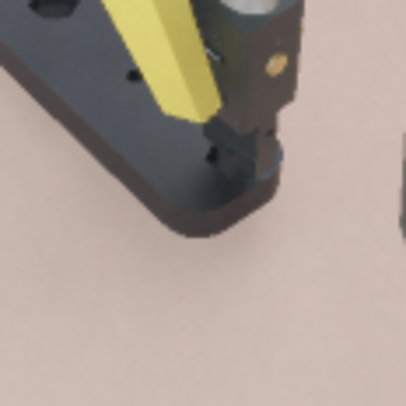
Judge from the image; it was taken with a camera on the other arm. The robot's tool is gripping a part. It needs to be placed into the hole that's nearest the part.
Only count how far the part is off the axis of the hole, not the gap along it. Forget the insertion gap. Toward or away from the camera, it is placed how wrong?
Too much toward the camera
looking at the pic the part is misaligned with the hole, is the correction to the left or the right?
to the left
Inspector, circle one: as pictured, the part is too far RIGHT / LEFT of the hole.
Right
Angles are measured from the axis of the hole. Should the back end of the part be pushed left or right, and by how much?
Right, 2°
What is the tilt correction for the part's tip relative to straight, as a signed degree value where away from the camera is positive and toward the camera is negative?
-4°
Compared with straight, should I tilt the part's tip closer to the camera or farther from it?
Closer to the camera.
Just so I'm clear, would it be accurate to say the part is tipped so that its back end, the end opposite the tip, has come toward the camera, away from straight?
Yes
